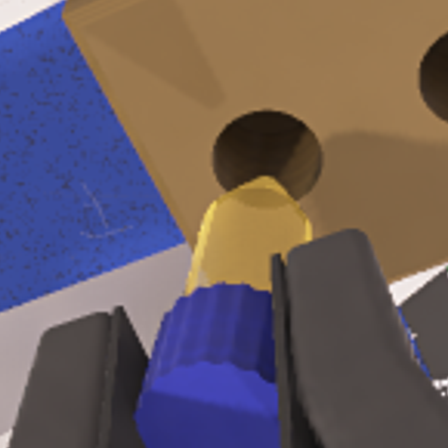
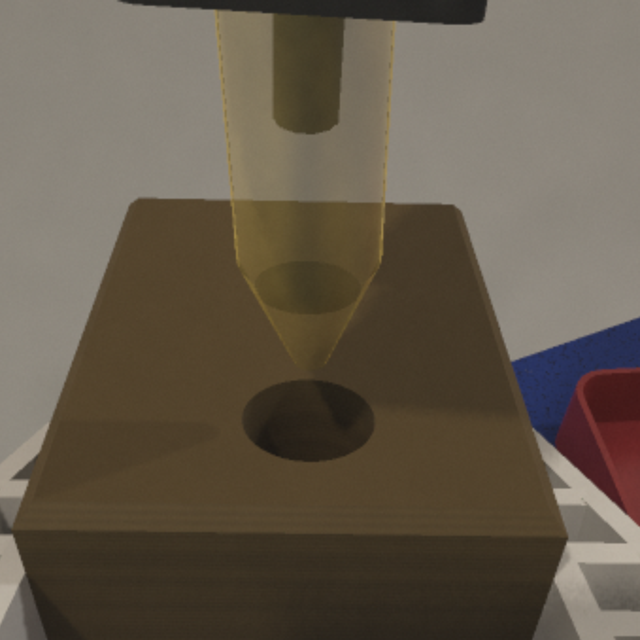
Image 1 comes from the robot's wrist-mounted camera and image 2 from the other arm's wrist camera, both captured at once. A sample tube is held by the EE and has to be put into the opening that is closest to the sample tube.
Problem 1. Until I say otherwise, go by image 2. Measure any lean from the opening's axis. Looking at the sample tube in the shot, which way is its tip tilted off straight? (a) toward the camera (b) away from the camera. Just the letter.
b
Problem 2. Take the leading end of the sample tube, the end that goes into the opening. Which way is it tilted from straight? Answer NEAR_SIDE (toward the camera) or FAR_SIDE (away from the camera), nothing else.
FAR_SIDE
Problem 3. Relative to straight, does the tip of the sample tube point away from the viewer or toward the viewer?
away
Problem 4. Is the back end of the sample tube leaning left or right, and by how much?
Left, 2°
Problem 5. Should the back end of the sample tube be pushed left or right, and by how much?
Right, 2°
